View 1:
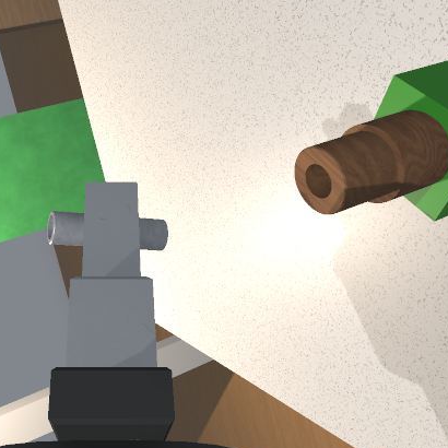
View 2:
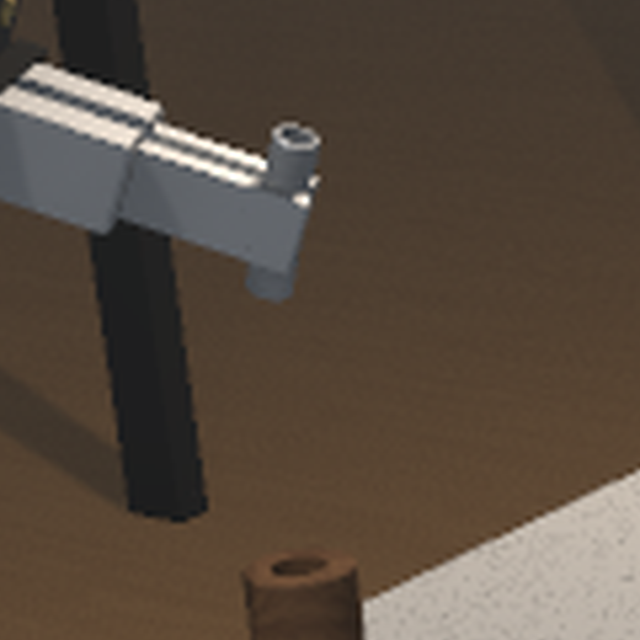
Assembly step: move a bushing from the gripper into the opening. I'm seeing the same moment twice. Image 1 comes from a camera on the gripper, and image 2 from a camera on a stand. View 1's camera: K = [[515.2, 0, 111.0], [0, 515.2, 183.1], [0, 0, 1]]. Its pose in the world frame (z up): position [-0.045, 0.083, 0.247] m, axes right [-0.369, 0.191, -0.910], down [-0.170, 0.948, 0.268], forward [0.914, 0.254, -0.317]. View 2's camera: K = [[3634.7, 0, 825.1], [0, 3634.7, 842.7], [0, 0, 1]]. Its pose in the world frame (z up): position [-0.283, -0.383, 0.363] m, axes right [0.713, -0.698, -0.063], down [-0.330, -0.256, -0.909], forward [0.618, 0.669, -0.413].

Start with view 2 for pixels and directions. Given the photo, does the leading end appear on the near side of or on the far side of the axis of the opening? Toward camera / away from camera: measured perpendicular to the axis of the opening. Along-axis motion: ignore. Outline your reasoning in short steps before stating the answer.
View 2: leading end at (268, 288), opening at (299, 566)
View 1: leading end at (161, 235), opening at (318, 181)
Let g be the gap along the axis, d the offset away from view 2's camera, and s the offset to the right in view 2
s ≈ 1.0 mm
In view 2 it looks 48.4 mm out along the axis: 0.94 g + 0.33 d = 48.4
In view 1 it looks 0.1 mm across the axis (down is positive): 0.54 d - 0.84 s = 0.1
Solving: g = 50.9 mm, d = 1.7 mm
=> Far side
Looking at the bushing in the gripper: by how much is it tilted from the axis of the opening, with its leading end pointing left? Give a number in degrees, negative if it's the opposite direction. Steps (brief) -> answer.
Leading end at (268, 288)
20 mm back along its center line: (287, 186)
If it were straight, that would be at (254, 175)
The difference has a component of 31.5 px right
At about 5.89 px/mm, that's 31.5 / 5.89 = 5.3 mm
Its back end leans asin(5.3 / 20) = 15° that way, so its leading end points left
=> 15
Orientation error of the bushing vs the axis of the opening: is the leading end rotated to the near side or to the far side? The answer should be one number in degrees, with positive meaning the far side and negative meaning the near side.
14
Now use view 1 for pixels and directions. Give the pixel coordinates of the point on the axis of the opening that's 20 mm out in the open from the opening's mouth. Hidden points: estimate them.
(261, 200)
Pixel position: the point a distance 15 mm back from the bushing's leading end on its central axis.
(107, 231)
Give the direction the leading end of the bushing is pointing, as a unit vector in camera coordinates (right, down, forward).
[0.95, 0.09, 0.31]
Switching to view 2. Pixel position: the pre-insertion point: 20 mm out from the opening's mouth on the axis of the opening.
(285, 460)
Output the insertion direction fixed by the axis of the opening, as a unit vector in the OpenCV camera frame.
[0.06, 0.91, 0.41]
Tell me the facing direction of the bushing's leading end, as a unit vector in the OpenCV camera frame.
[-0.25, 0.79, 0.57]
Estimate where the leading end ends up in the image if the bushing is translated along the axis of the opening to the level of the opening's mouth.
(304, 562)
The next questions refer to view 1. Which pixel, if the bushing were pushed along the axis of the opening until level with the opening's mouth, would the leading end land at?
(313, 183)
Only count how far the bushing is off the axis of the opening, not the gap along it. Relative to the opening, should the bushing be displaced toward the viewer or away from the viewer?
Toward the viewer
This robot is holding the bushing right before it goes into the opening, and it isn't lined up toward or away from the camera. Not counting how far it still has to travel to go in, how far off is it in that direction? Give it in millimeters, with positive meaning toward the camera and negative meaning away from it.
-2.0 mm
